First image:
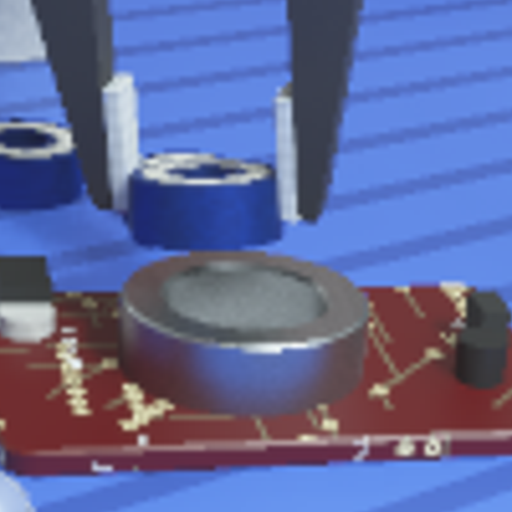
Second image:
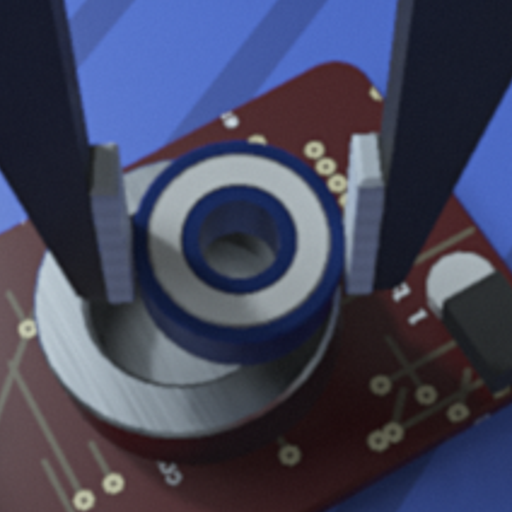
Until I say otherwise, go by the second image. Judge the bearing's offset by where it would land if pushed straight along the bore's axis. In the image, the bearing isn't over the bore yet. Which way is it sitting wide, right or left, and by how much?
Right, 5.6 mm
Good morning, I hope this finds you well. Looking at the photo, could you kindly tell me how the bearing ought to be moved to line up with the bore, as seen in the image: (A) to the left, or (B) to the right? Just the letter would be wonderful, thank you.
A
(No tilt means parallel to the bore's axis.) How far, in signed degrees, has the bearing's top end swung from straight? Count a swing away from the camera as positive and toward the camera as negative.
-10°
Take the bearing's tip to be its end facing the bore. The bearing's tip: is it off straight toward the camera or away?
Away, by 10°.
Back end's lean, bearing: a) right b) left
a
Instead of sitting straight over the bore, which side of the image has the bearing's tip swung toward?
Left
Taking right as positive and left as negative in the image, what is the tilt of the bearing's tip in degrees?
-5°
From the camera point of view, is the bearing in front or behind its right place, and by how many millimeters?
In front, 2.7 mm
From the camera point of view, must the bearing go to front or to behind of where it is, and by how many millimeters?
To behind, 2.7 mm
